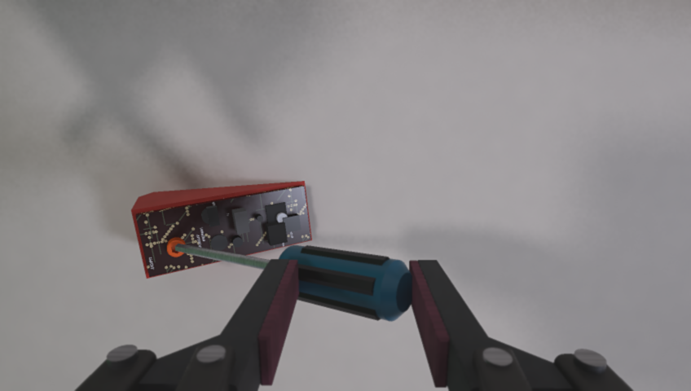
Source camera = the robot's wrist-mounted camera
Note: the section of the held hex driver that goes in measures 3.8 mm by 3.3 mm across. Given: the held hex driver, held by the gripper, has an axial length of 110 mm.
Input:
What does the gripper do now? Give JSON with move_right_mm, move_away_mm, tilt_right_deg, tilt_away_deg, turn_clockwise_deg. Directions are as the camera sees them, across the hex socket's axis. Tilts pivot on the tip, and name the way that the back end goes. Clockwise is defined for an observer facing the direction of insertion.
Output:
{"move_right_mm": -0.8, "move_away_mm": 1.4, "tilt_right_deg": -30, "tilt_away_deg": 7, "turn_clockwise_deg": -5}
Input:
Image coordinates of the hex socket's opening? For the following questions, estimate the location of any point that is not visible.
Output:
(176, 248)
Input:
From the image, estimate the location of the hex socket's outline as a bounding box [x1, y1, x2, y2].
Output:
[171, 244, 181, 253]
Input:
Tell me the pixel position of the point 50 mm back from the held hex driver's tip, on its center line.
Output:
(254, 262)
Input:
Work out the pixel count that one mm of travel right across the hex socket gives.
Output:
2.5
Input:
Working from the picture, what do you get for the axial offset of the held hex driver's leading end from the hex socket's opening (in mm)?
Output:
2.8 mm
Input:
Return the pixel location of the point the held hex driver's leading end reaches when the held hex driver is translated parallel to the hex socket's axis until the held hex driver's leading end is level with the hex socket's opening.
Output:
(178, 245)
